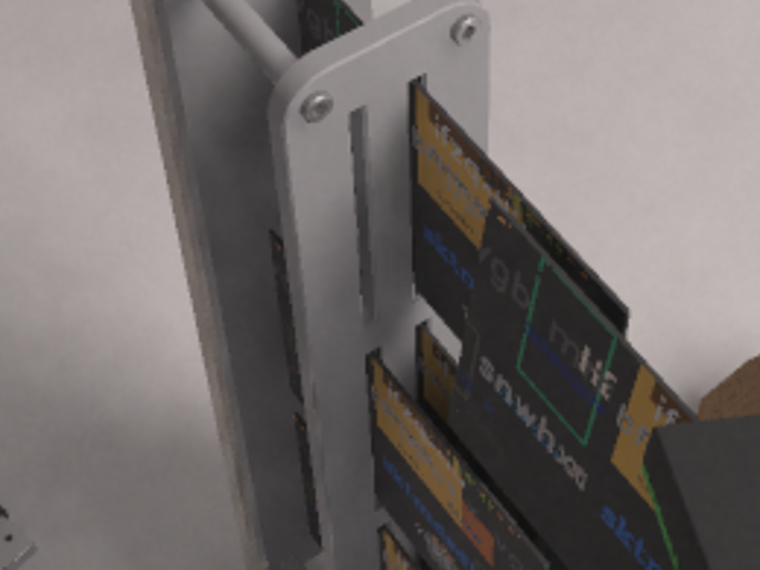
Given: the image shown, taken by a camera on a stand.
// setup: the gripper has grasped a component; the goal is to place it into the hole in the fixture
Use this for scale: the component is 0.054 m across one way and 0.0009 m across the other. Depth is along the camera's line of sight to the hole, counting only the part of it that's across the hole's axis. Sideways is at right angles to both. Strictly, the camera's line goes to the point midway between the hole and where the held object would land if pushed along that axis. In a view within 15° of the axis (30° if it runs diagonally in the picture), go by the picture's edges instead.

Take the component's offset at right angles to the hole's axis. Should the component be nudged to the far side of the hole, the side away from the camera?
Yes
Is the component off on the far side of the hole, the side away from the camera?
No
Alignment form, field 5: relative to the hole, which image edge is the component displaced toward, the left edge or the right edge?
Right edge
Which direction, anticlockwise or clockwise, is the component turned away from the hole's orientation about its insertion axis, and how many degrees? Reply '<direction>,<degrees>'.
clockwise,8.0
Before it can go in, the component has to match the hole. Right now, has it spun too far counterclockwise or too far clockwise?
clockwise
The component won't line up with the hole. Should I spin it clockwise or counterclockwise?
Spin it 8.0° counterclockwise.
